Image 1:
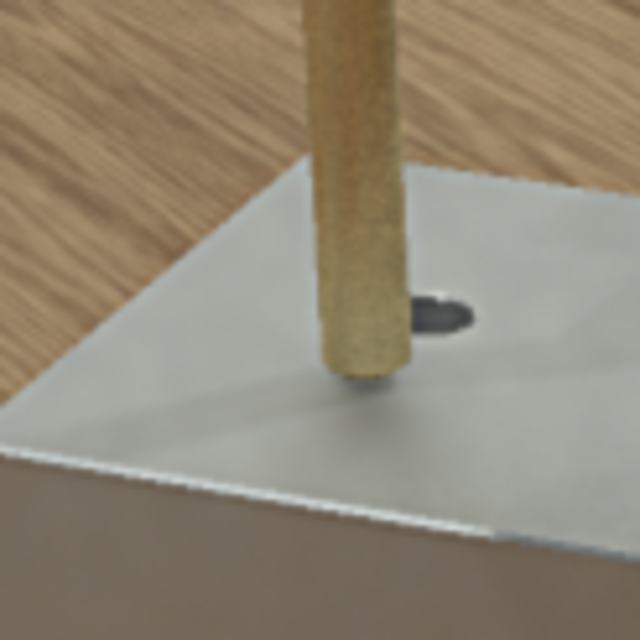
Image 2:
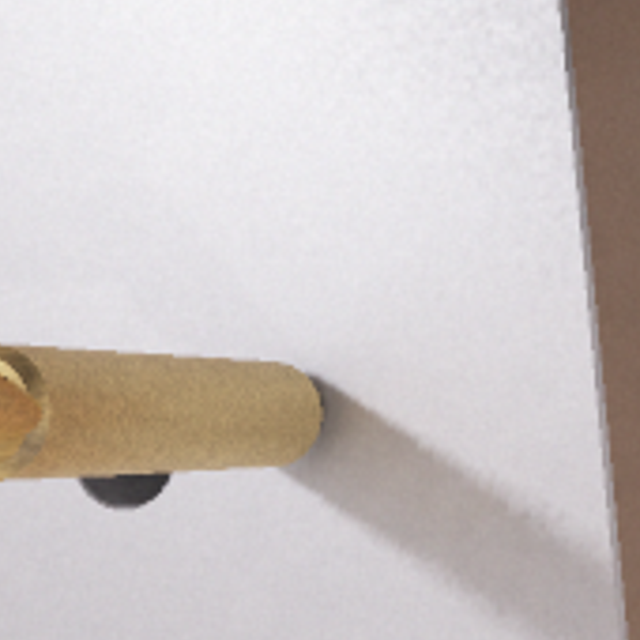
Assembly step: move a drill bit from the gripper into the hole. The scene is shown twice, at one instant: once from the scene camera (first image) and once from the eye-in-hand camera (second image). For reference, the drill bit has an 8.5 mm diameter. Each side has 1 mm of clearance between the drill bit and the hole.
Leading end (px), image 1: (367,363)
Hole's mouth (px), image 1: (421,314)
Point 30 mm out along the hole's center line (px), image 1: (422,17)
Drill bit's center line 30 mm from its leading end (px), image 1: (352,67)
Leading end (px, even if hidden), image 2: (277,414)
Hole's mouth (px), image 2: (123,445)
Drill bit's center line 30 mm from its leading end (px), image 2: (83,412)
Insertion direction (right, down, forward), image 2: [0.39, 0.03, 0.92]
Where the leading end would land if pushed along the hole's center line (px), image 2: (285,414)
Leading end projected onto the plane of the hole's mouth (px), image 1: (367,376)
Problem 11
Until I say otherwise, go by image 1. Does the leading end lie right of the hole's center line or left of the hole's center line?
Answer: Left
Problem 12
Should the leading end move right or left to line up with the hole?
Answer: Right
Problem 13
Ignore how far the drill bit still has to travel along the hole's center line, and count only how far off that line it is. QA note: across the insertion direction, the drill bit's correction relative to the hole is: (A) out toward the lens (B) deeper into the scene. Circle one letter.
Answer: B
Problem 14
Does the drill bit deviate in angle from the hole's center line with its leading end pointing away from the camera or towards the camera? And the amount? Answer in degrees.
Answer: Away, 4.6°
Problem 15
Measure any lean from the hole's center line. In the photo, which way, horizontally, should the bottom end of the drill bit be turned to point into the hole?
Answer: Left
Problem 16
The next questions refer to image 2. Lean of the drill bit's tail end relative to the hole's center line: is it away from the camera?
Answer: No
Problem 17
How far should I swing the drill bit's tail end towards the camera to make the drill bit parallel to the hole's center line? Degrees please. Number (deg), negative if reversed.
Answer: -5.3
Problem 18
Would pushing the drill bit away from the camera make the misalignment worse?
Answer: No
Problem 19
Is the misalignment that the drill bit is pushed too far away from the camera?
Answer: No
